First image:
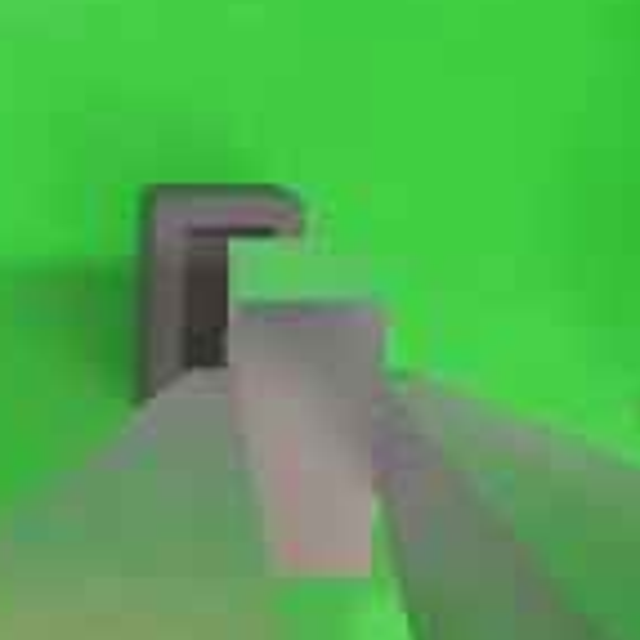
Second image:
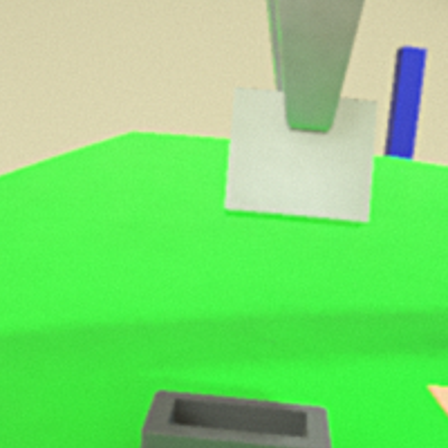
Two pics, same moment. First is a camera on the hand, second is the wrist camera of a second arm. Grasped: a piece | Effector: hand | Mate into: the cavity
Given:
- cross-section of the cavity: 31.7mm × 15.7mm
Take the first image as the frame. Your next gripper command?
Swing the piece's tail end 15° right, pivoting on its leading end. Move the piece 6.6 mm right and 8.0 mm down in the image. Then push it straight in.
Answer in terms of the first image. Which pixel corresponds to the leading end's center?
[285, 360]
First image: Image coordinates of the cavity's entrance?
[227, 318]
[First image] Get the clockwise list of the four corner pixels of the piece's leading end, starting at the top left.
[228, 239], [348, 240], [337, 471], [224, 471]
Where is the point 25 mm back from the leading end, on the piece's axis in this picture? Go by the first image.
[304, 438]
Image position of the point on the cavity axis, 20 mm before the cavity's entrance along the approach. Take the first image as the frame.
[265, 354]
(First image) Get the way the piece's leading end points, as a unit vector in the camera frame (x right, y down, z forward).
[0.04, -0.23, 0.97]
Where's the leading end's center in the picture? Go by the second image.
[294, 218]
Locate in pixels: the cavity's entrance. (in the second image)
[239, 417]
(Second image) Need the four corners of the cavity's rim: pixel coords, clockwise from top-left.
[174, 398], [306, 411], [308, 438], [167, 423]
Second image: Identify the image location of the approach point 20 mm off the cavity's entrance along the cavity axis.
[247, 335]
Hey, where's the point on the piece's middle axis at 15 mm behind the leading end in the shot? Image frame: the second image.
[299, 153]
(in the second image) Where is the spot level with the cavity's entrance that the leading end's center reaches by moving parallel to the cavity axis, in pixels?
[273, 410]
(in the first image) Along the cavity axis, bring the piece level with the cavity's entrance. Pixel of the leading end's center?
[190, 275]
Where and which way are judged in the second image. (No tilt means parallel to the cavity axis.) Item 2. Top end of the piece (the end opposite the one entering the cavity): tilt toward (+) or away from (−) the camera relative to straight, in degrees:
-15°
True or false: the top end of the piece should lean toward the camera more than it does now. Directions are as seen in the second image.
True
